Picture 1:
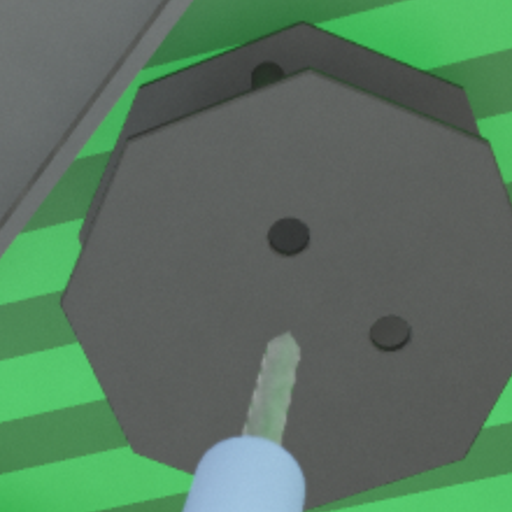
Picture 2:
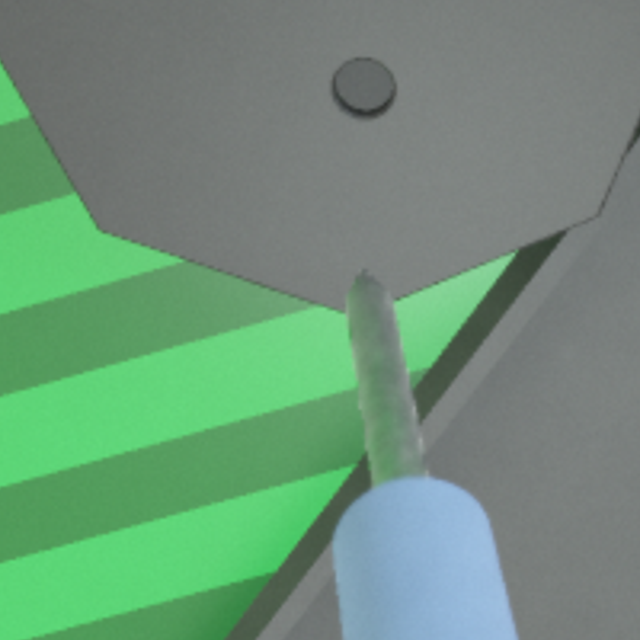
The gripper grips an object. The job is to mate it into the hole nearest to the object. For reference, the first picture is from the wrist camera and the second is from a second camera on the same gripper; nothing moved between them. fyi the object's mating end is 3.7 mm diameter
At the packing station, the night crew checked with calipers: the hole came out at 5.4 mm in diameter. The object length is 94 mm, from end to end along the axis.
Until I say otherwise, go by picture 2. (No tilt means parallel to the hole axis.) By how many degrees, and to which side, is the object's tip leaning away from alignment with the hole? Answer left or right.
7.5 degrees, left

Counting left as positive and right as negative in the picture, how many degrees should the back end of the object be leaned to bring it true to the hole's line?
7.5°
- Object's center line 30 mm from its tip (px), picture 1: (257, 453)
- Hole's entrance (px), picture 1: (289, 238)
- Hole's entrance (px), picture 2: (363, 89)

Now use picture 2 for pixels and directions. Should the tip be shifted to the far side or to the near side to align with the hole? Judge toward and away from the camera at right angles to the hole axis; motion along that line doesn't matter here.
Near side

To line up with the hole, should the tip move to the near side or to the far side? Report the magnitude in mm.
Near side, 2.8 mm
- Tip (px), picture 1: (287, 333)
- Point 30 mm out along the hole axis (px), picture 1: (296, 336)
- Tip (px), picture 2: (363, 271)
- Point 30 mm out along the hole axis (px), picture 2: (347, 209)
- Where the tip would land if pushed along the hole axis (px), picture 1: (280, 217)

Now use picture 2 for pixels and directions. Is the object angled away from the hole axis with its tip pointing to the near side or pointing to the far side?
Near side

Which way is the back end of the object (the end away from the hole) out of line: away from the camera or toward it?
Away from the camera
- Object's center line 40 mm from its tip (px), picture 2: (418, 575)
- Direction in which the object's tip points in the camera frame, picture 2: [-0.17, -0.51, 0.84]

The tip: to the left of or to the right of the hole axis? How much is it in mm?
Right, 1.7 mm
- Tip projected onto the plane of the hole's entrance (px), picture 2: (379, 120)

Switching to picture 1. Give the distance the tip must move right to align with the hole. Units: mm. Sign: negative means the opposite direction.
1.0

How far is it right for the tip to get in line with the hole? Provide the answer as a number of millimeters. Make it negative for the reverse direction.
1.0
